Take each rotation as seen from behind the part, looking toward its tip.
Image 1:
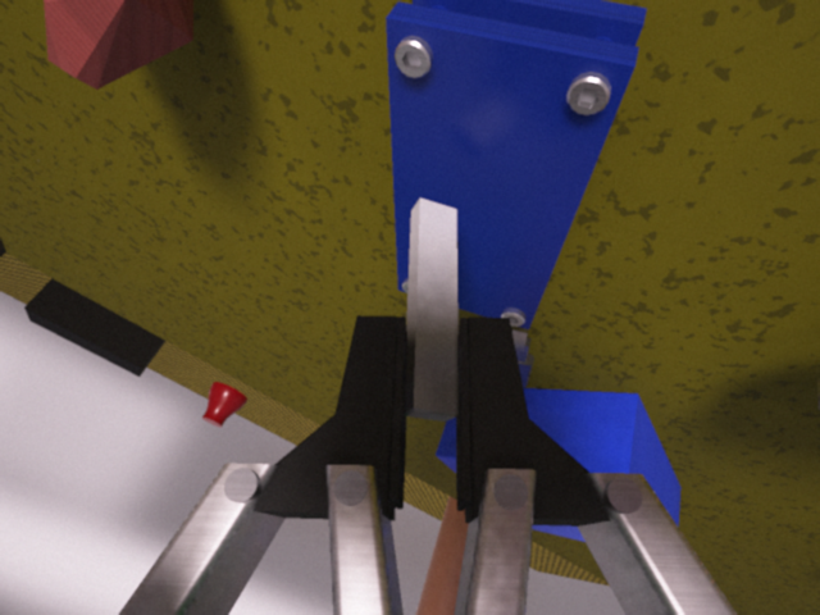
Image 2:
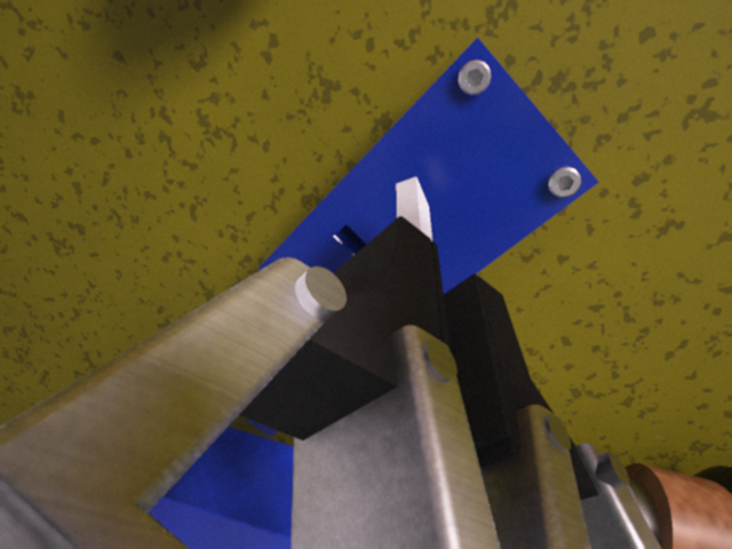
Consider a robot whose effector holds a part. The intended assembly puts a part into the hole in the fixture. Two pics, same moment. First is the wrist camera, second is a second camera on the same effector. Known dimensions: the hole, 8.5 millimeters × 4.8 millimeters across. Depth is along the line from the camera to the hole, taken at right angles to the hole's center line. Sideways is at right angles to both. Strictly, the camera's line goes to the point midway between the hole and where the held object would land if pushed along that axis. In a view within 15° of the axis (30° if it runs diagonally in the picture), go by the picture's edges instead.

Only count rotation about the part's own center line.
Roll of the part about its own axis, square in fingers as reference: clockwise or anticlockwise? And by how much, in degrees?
clockwise, 25 degrees
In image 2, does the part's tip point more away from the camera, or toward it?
away
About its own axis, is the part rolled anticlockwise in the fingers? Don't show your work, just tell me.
no
